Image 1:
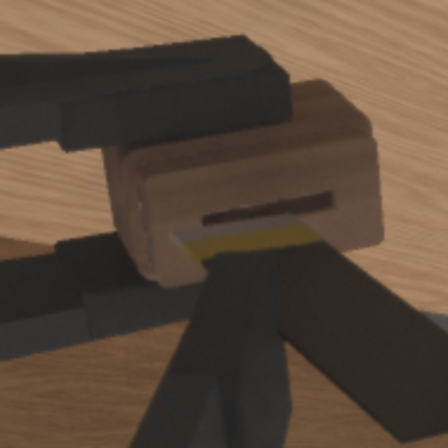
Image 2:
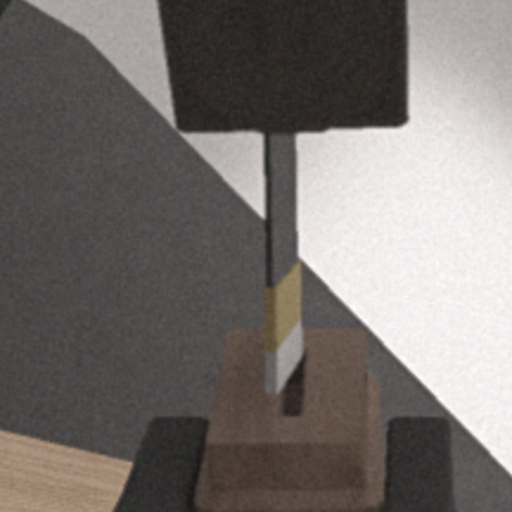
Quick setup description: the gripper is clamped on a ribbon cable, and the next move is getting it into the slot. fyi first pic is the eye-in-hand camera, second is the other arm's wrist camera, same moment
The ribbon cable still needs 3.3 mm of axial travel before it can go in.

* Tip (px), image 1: (231, 226)
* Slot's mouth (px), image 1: (269, 212)
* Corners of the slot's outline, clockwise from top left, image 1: (201, 216), (333, 191), (334, 207), (203, 233)
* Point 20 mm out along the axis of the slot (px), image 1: (315, 268)
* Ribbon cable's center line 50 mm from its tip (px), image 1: (425, 384)
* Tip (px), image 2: (284, 373)
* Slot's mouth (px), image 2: (292, 381)
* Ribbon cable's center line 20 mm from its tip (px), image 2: (281, 168)
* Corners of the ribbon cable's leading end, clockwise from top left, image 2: (291, 355), (302, 355), (277, 393), (265, 393)
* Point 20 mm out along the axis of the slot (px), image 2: (284, 191)
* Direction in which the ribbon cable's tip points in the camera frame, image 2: [-0.01, 0.95, 0.32]
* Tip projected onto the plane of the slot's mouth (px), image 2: (286, 403)
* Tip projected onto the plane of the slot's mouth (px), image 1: (224, 217)

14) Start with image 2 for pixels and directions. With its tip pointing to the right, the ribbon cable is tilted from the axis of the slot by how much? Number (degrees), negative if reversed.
-1

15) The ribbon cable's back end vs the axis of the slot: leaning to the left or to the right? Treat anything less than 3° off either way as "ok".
ok

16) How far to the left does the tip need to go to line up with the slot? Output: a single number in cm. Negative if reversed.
-0.07

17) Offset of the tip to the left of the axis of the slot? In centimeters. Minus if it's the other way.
0.07

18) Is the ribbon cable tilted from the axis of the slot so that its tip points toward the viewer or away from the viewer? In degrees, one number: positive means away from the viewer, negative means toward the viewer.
-9

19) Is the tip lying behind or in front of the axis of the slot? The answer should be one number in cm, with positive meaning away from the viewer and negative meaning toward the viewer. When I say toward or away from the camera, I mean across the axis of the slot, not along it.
-0.59

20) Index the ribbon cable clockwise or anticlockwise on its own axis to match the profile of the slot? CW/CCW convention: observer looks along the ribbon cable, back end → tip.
Anticlockwise

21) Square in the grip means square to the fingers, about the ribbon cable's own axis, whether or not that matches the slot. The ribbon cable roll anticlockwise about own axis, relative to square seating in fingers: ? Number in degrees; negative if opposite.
-7

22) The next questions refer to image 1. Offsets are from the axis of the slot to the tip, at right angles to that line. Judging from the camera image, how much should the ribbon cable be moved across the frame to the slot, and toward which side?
5.9 mm toward the right

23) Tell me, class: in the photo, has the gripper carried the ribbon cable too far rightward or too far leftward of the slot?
It has carried it too far leftward.

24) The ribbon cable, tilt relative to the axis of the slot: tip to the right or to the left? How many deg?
Left, 9°

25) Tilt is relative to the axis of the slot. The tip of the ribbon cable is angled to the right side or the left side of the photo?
It is angled to the left side.
